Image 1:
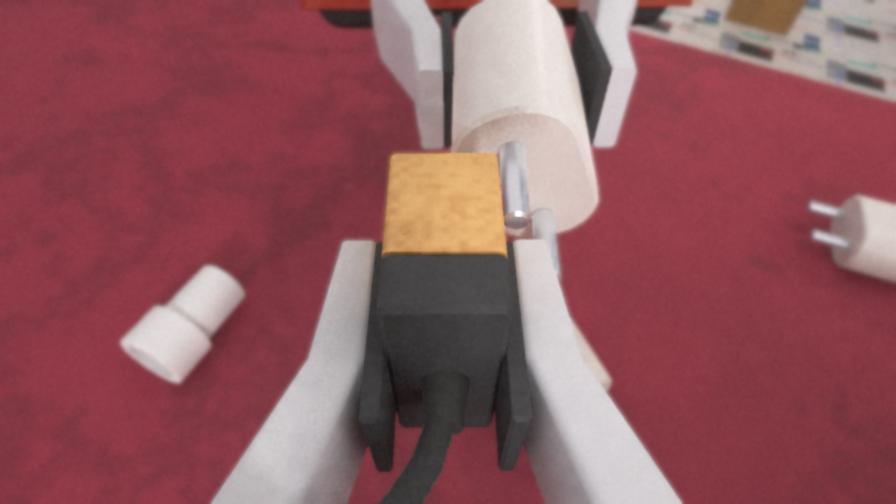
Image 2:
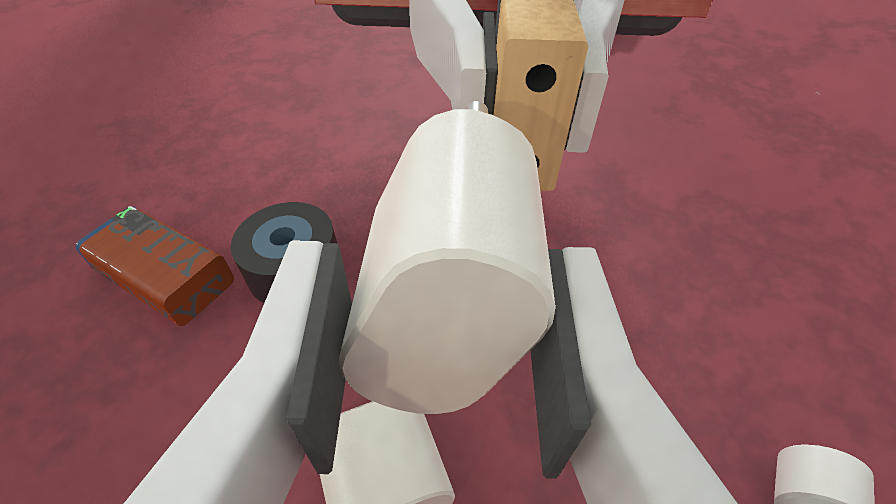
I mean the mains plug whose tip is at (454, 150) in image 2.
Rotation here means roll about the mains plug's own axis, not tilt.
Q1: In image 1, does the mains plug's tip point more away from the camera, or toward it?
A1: Toward
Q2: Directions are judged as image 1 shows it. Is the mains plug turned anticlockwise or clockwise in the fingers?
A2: Anticlockwise
